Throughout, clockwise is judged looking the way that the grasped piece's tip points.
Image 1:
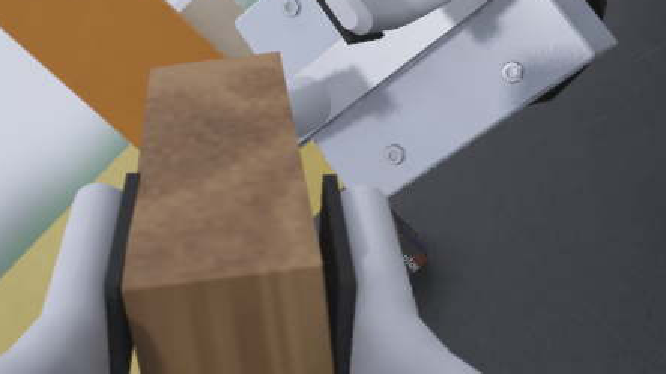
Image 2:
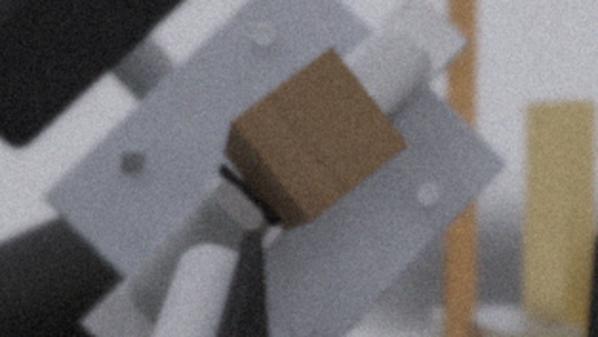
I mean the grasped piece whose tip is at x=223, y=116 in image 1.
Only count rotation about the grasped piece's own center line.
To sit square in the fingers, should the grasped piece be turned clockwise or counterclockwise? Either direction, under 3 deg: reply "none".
clockwise
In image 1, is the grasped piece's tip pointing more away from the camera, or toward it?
away
